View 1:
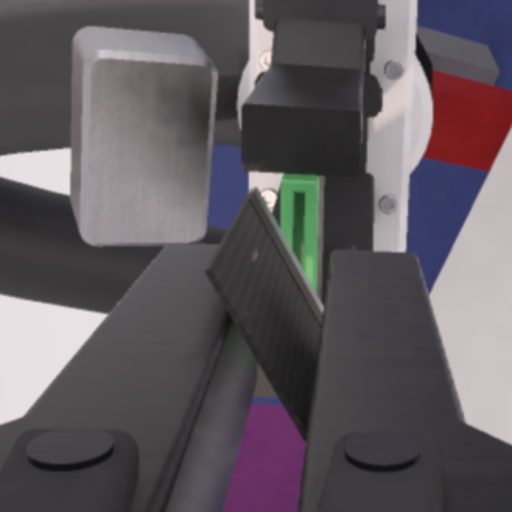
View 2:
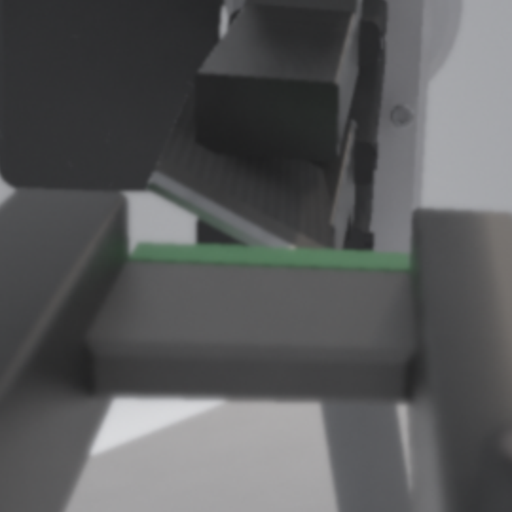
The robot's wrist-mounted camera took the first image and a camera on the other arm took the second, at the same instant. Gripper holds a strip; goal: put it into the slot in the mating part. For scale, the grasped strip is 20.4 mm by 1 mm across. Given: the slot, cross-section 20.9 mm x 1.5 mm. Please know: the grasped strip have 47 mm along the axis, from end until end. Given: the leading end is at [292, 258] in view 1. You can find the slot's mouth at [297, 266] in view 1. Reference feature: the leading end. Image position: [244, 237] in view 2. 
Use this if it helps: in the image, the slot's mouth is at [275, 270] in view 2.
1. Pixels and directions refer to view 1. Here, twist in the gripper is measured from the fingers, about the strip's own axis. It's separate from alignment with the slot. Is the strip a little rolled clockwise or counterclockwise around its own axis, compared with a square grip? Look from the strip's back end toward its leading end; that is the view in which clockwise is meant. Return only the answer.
counterclockwise

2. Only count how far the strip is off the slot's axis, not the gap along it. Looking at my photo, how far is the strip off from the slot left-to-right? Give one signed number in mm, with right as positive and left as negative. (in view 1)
-1.0 mm

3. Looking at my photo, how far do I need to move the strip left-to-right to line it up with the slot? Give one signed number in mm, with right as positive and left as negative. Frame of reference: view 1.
+1.0 mm

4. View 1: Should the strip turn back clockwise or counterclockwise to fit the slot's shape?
clockwise

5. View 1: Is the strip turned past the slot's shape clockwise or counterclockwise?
counterclockwise

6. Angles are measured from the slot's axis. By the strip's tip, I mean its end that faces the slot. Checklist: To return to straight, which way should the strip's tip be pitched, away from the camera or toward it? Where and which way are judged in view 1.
The tip should be pitched 3° toward the camera.

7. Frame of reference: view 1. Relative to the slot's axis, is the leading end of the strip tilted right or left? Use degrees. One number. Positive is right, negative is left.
-1

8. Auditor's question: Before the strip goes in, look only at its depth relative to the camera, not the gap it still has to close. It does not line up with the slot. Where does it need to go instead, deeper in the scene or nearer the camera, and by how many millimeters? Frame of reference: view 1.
Deeper in the scene, 3.5 mm
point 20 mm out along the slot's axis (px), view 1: [286, 311]
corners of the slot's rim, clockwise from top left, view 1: [293, 192], [304, 192], [302, 338], [291, 337]
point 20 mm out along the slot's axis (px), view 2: [288, 207]
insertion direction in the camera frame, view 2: [0.16, 0.35, -0.92]
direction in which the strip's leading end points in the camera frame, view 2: [0.21, 0.33, -0.92]
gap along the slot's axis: 8.7 mm
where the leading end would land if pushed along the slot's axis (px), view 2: [235, 267]
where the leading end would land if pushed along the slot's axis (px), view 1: [296, 241]

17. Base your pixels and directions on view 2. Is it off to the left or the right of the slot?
left

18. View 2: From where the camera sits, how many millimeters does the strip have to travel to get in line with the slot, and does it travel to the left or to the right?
3.5 mm, to the right

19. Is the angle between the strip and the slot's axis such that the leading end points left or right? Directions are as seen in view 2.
right
